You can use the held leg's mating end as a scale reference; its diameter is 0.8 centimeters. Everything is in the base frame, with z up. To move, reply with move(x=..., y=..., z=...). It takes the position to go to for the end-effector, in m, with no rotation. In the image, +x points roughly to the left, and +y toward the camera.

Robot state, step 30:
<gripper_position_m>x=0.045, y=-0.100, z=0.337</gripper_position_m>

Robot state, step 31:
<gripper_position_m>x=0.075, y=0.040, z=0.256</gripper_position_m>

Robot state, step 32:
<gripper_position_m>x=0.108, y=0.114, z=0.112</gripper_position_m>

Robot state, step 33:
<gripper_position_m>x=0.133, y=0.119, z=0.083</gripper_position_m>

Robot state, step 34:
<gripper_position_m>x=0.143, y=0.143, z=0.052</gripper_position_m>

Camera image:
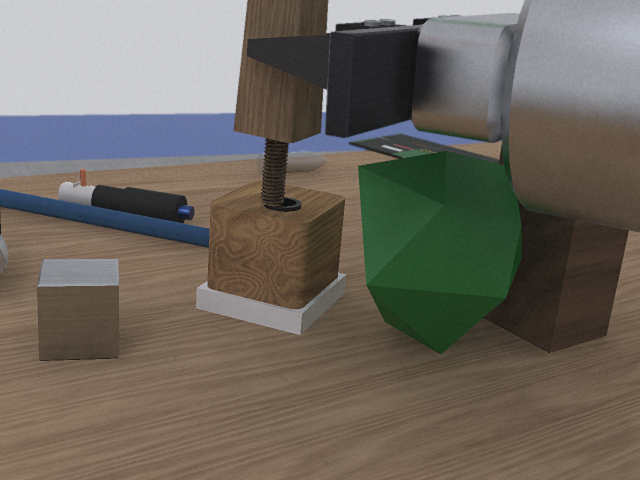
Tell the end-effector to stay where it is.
move(x=0.143, y=0.143, z=0.052)
